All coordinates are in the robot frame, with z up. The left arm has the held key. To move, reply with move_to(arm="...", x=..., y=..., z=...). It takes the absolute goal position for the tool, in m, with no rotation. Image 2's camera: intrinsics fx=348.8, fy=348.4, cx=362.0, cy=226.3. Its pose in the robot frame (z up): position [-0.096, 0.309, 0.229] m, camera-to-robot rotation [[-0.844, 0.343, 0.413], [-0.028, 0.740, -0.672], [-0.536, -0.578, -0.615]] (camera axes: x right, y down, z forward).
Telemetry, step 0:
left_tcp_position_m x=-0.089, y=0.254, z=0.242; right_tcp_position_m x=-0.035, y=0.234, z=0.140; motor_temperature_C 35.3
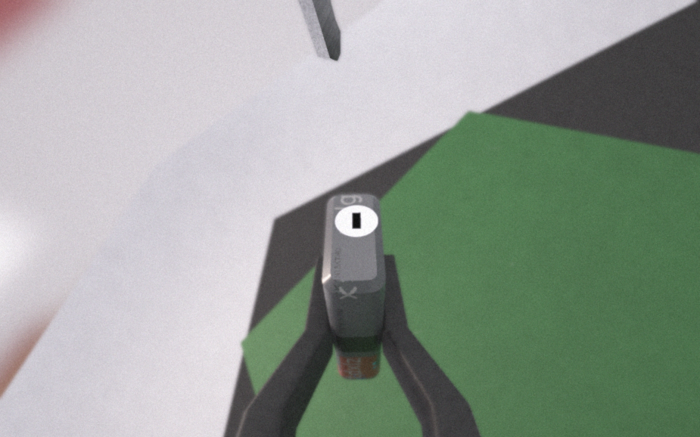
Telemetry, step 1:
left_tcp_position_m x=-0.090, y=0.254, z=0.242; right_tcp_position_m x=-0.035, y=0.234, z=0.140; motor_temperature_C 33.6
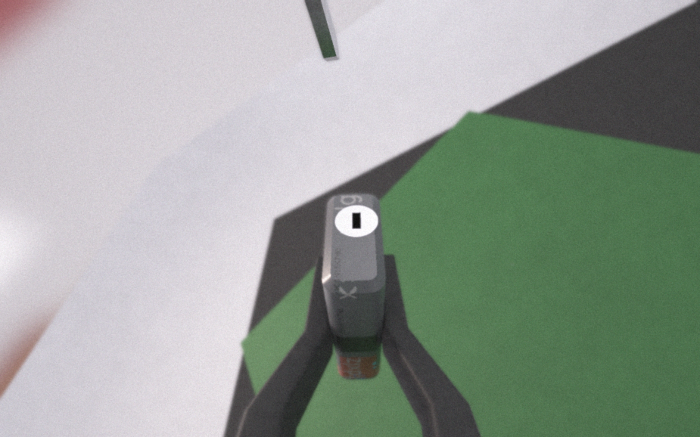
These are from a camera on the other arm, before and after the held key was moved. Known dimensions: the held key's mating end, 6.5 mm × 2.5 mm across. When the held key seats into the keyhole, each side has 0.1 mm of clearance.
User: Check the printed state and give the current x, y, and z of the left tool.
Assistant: x=-0.090, y=0.254, z=0.242

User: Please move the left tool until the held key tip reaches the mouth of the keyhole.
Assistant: move_to(arm="left", x=-0.068, y=0.253, z=0.200)
